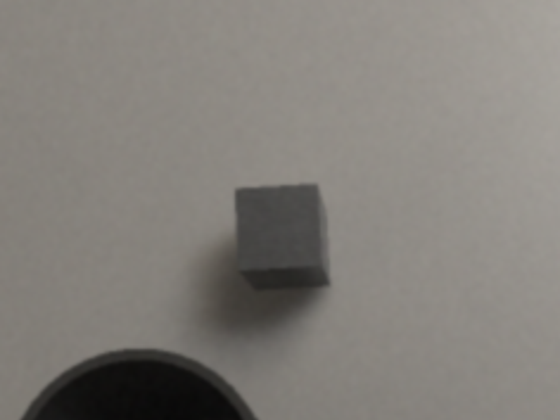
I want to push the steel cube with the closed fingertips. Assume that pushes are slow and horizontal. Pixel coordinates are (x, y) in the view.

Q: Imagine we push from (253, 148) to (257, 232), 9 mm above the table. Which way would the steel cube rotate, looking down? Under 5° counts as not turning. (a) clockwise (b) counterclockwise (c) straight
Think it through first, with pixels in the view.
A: In the view, it goes mostly down.
The center of mass is at (285, 239). Projected to the push's height, it's at (288, 245).
The push's line passes left of the center of mass.
Pushing down, left of the center of mass, turns it counterclockwise.
Answer: b
